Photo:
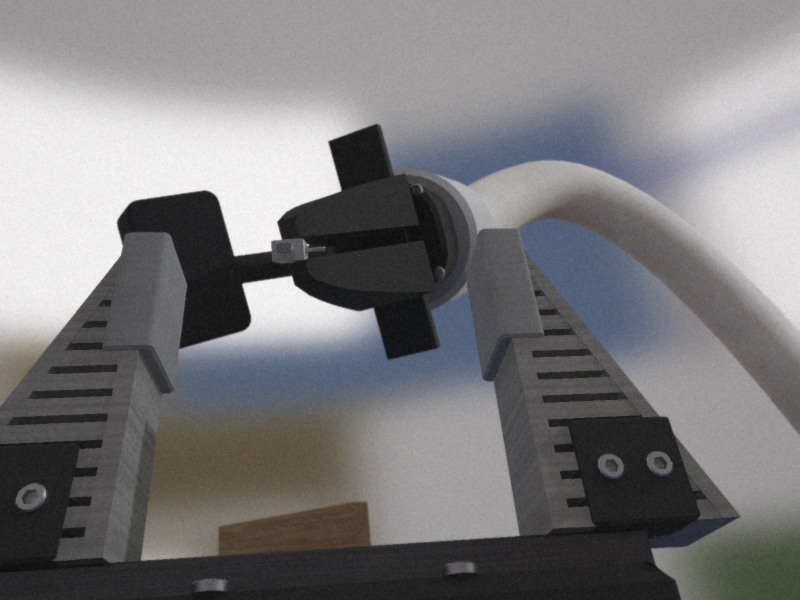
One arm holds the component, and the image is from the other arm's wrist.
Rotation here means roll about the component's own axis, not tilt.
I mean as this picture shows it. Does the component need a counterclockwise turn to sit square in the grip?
yes
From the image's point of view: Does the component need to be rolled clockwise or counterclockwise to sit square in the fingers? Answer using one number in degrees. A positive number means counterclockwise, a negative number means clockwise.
11
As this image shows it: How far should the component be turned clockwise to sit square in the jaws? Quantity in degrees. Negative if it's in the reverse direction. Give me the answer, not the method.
-11
